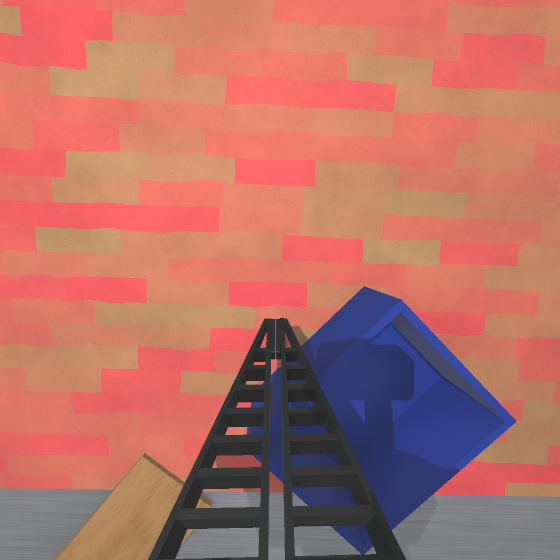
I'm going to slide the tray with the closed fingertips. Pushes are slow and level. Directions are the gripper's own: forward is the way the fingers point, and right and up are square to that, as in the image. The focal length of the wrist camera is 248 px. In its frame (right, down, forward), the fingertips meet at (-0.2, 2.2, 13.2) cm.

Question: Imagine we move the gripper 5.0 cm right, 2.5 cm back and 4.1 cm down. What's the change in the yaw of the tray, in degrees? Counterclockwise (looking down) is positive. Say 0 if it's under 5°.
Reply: 0
